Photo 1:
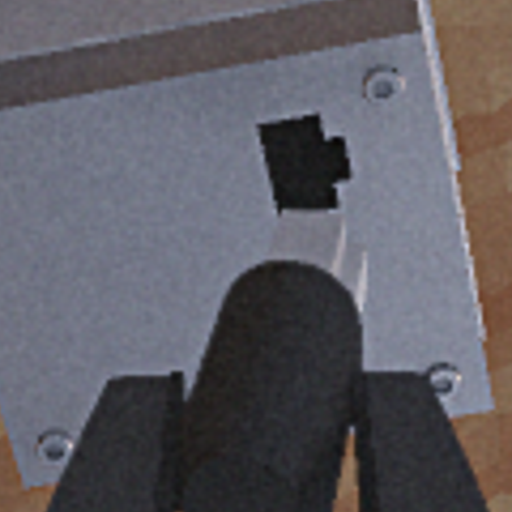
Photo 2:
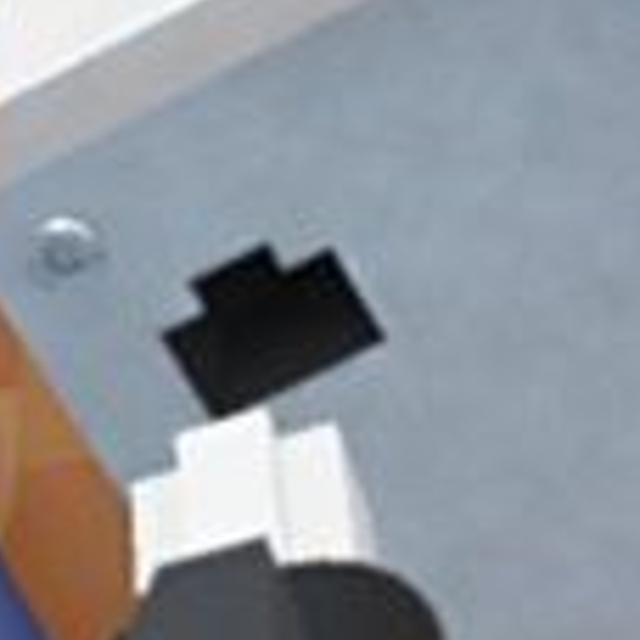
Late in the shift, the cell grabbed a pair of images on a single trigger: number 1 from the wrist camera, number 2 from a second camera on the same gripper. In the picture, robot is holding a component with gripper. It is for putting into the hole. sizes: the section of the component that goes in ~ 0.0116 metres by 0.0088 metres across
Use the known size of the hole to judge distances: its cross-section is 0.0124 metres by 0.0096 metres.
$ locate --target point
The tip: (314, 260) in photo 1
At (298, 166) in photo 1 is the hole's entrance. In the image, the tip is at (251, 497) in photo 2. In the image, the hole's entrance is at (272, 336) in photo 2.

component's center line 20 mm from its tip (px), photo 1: (284, 369)
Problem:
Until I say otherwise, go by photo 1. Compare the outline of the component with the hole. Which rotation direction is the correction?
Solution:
Counterclockwise
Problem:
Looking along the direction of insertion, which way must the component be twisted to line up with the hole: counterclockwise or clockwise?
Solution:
counterclockwise
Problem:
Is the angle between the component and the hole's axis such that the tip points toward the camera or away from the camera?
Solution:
toward
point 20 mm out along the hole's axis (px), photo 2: (273, 490)
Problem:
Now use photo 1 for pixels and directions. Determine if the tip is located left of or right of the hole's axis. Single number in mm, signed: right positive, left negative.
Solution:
2
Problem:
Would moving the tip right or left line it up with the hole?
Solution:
left
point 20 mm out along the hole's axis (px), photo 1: (297, 249)
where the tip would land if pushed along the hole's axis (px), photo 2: (253, 314)
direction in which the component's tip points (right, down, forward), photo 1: [0.15, -0.39, 0.91]
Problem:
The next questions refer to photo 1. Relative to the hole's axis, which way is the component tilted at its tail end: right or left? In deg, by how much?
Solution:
8° left
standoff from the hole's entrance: 24 mm
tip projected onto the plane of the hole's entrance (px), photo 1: (314, 161)
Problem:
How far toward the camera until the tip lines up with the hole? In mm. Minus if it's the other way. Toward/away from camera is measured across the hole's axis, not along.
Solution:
-1
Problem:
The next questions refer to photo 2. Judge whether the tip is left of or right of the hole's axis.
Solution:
left
